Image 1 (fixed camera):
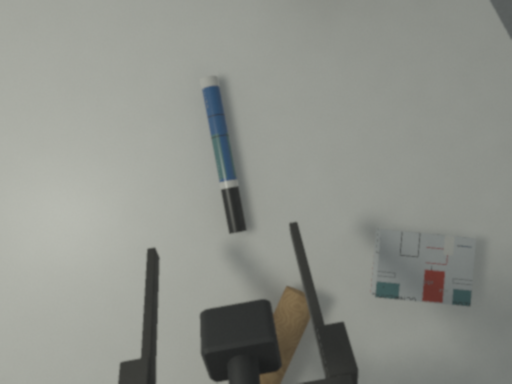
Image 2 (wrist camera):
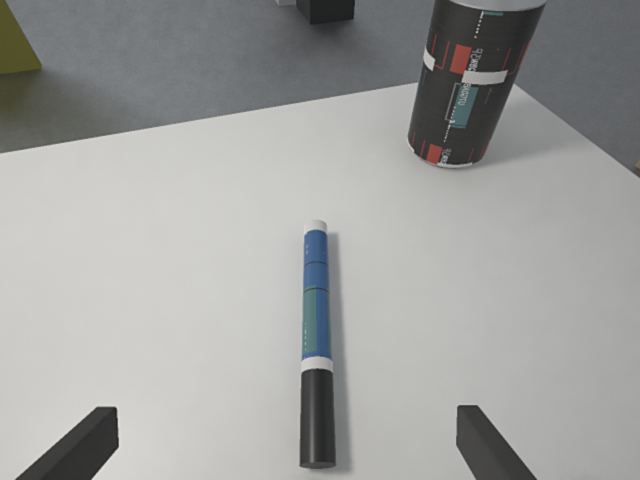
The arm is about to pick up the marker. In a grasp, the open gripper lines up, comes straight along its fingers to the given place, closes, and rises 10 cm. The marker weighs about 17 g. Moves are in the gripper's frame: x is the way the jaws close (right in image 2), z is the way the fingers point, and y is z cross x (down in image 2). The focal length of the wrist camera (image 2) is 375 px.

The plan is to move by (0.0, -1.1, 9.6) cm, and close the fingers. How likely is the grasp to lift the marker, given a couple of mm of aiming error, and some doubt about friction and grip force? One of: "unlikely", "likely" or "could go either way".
unlikely
